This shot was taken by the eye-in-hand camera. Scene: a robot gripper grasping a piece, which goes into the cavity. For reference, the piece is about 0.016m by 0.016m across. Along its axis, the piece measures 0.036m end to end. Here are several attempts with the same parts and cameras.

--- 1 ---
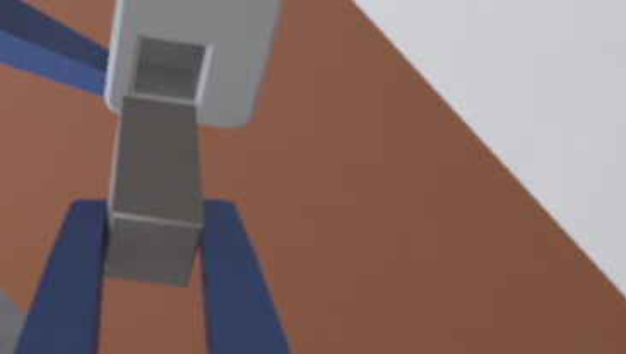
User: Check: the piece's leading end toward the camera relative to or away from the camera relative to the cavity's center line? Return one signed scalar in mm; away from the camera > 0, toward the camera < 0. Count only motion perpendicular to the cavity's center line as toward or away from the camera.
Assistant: -2
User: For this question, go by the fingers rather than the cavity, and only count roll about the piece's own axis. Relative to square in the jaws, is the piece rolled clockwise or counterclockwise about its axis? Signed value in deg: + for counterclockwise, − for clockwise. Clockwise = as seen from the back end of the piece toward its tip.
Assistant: -9
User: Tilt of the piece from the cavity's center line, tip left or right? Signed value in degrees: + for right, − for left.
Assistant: 1
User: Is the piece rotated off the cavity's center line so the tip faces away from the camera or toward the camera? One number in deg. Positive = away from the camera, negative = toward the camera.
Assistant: -1

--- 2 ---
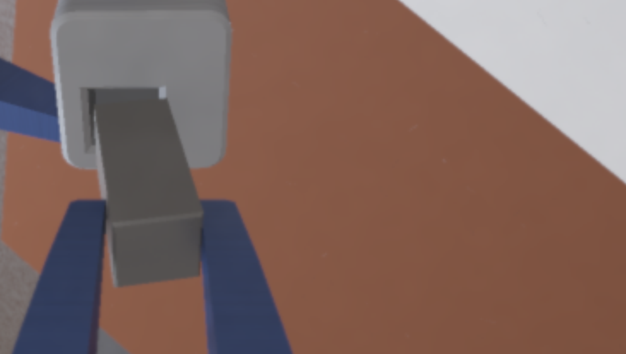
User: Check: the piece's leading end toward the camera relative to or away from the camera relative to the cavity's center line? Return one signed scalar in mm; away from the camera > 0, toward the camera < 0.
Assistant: -5
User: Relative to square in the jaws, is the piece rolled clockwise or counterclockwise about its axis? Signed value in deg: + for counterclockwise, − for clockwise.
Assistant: 0
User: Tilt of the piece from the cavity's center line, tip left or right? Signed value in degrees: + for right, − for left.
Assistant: -9

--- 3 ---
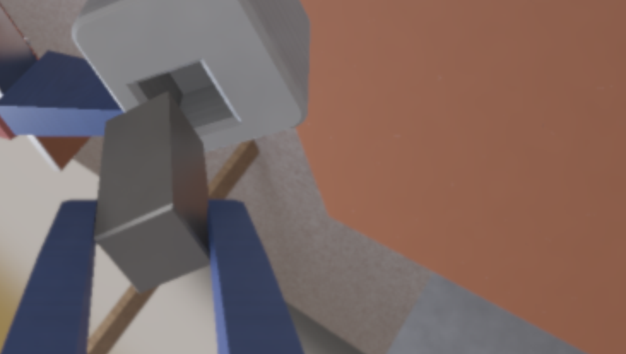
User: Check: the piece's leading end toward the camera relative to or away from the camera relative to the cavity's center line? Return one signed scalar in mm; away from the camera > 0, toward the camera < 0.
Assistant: 4
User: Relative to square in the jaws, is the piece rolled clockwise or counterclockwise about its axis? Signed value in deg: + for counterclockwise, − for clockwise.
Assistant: 30
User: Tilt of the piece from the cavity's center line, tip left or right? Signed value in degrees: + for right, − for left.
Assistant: -10
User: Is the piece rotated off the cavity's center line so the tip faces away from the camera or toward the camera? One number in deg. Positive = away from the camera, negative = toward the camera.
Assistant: 9

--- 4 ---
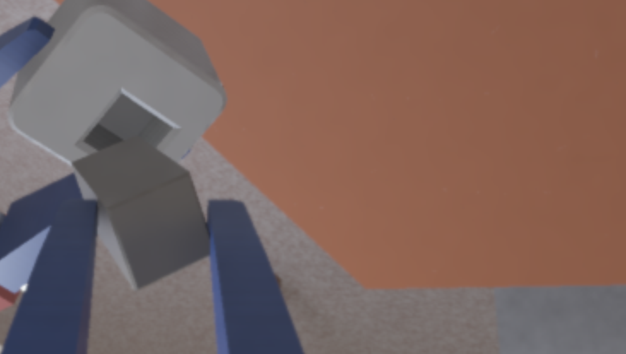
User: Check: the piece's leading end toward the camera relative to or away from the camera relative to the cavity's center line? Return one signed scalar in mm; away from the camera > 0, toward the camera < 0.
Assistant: -1
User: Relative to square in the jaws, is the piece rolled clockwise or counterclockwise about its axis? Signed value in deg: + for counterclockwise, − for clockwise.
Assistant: 19
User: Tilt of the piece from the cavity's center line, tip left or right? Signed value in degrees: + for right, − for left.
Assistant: -13
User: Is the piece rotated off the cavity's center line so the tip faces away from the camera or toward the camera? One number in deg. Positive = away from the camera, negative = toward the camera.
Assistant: 17

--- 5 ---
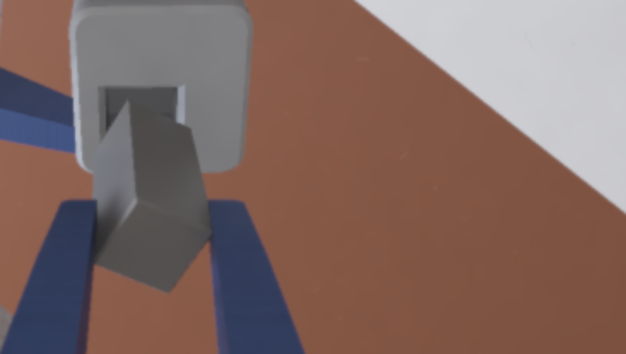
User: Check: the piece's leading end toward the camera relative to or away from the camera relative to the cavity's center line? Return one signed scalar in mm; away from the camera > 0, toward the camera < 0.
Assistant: 0
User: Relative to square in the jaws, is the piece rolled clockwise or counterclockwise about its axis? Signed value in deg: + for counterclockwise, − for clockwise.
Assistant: -30
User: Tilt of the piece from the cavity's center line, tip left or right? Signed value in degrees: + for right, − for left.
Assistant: -2
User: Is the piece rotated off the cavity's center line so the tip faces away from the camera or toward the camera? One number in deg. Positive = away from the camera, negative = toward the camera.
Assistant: 3

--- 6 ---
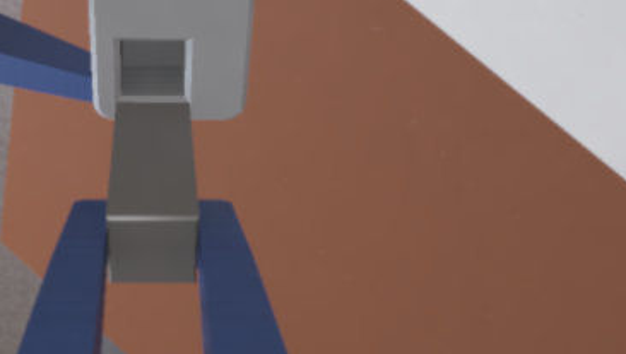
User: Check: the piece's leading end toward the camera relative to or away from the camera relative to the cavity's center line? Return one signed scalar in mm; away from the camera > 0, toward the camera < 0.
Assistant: 0
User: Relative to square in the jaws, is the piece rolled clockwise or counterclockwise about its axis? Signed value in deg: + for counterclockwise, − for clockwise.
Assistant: 0
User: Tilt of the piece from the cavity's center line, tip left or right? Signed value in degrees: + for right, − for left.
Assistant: 0
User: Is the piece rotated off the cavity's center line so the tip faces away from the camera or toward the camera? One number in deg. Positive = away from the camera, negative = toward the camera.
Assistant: 0

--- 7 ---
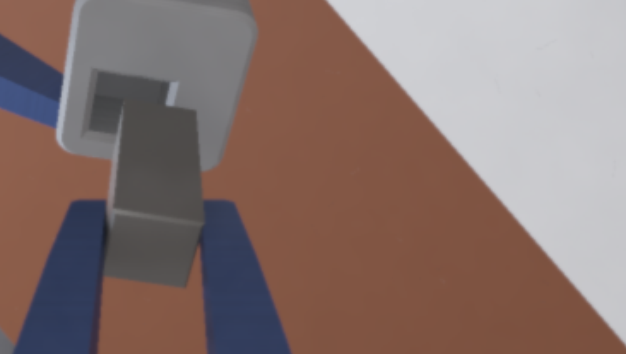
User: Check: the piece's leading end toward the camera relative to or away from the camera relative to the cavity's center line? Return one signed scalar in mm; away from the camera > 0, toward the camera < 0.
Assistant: 1
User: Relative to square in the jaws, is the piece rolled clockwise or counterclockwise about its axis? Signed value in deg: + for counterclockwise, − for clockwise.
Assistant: -10
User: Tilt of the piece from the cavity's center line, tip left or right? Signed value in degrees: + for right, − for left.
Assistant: 1
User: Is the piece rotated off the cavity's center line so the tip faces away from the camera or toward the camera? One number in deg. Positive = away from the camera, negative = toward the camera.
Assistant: 1

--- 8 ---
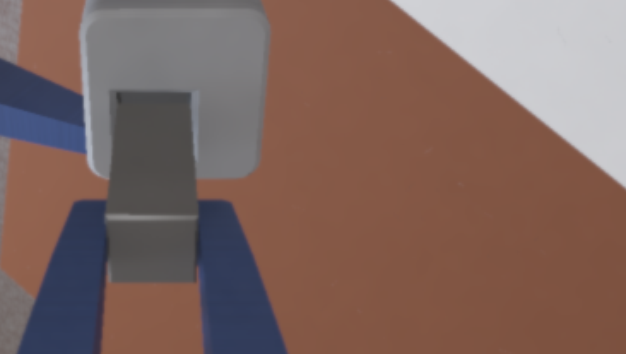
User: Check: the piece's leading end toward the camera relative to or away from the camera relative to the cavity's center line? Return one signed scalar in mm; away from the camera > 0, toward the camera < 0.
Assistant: 0
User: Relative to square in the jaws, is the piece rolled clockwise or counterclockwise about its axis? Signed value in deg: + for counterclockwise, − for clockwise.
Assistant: 0
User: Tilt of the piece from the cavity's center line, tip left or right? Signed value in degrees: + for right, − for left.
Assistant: 1
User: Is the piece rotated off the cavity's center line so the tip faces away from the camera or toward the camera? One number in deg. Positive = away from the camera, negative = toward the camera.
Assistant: 0
